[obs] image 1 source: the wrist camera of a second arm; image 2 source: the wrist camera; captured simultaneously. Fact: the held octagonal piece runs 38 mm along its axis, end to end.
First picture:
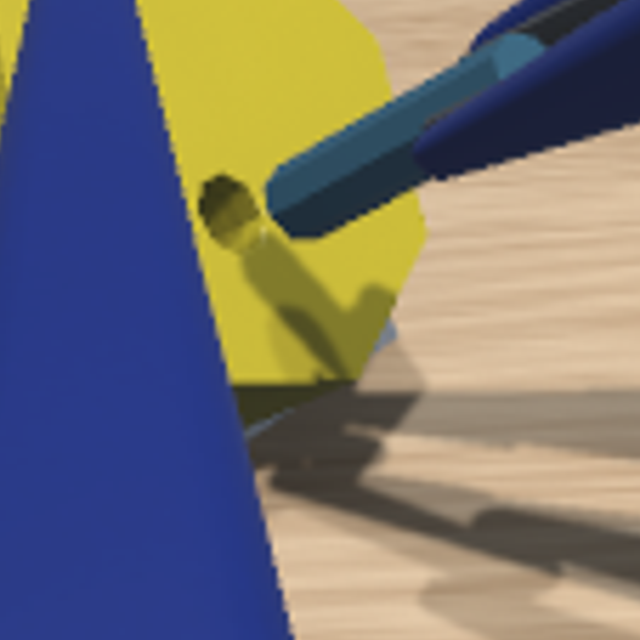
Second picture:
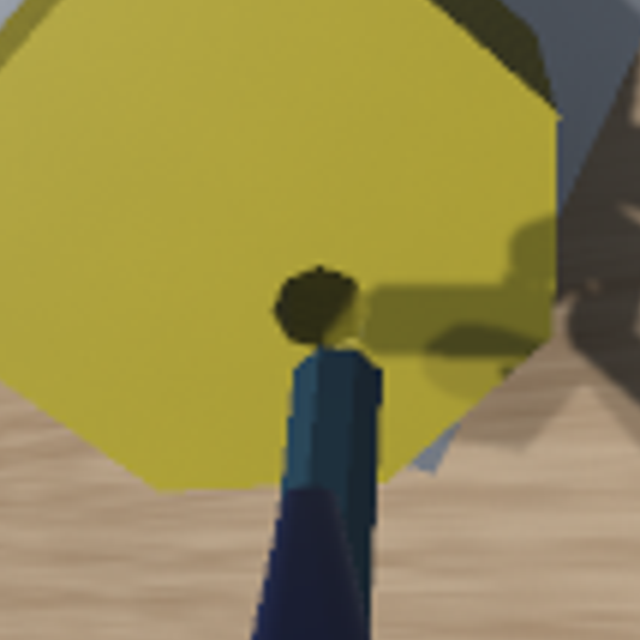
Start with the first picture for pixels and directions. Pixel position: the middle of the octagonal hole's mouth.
(231, 214)
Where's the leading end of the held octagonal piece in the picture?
(296, 203)
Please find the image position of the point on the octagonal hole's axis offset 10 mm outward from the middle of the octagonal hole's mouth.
(291, 182)
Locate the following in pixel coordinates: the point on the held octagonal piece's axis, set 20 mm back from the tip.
(413, 139)
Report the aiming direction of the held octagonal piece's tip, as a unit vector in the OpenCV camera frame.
[-0.54, 0.33, 0.78]
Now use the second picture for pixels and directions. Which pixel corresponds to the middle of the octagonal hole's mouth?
(321, 309)
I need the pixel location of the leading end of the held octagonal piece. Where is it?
(338, 383)
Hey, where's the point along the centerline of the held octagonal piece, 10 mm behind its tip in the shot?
(332, 449)
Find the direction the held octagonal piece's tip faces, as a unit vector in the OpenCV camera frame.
[0.06, -0.72, 0.70]
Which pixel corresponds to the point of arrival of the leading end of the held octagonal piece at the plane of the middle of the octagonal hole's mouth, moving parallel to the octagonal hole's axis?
(337, 327)
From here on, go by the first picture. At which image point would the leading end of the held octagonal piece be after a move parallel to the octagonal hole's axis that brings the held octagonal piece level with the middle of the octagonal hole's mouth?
(233, 235)
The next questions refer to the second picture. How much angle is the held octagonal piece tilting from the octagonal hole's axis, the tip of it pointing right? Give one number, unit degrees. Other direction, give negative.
3
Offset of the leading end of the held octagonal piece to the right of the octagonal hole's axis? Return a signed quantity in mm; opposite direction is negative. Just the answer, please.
2
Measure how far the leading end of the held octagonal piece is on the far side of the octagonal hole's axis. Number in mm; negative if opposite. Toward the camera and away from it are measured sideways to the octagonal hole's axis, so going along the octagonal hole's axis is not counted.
2
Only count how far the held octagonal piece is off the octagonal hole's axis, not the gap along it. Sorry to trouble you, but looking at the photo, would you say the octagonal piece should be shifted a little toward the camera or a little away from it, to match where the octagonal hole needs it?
toward
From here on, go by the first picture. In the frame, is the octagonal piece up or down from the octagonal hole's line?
It's down from the line in the frame.
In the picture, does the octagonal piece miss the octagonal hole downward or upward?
It misses downward in the picture.
